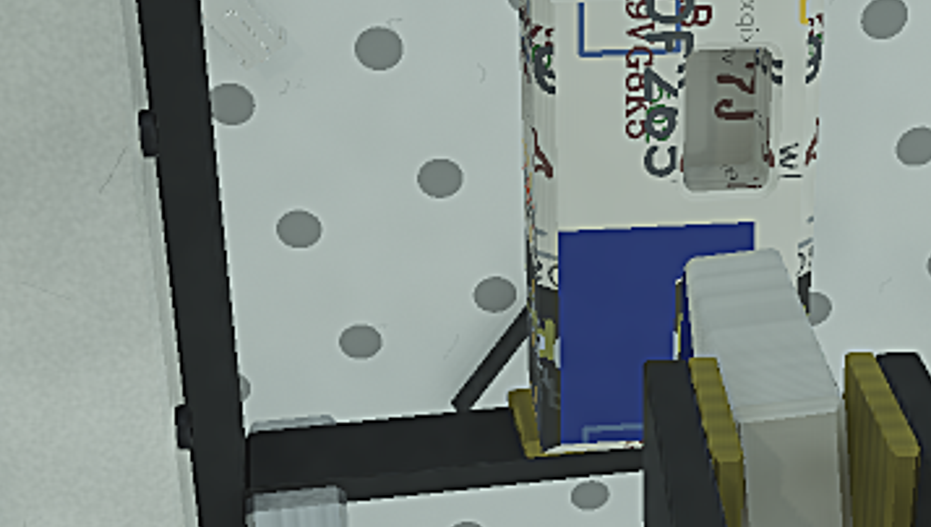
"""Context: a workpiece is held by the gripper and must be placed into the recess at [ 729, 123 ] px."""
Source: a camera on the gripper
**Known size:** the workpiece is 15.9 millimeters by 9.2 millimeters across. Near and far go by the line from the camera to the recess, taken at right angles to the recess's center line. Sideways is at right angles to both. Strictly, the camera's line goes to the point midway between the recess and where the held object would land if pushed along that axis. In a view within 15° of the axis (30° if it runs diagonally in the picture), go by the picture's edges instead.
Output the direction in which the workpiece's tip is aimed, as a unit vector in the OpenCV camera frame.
[-0.02, -0.37, 0.93]
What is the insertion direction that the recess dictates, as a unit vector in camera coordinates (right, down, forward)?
[-0.09, -0.37, 0.93]
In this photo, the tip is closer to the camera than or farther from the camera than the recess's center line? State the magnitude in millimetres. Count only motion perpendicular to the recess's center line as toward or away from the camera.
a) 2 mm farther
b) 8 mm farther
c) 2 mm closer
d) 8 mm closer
b
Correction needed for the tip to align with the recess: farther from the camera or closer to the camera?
Closer
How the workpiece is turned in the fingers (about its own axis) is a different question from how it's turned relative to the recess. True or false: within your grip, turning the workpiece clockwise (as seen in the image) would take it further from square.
False
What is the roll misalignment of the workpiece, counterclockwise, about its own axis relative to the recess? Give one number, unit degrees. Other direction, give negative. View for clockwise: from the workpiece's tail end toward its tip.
6.2
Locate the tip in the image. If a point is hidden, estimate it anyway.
(737, 324)
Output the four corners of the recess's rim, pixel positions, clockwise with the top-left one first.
(686, 52), (775, 49), (769, 190), (684, 195)
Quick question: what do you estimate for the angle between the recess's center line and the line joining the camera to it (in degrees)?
20.5
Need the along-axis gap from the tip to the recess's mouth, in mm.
29
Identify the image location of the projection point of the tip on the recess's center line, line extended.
(788, 210)
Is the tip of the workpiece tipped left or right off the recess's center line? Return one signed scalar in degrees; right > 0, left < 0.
3.3
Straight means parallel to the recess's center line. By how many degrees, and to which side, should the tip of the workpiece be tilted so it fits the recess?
3.3° to the left
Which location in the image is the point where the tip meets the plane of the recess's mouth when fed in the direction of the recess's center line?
(687, 221)
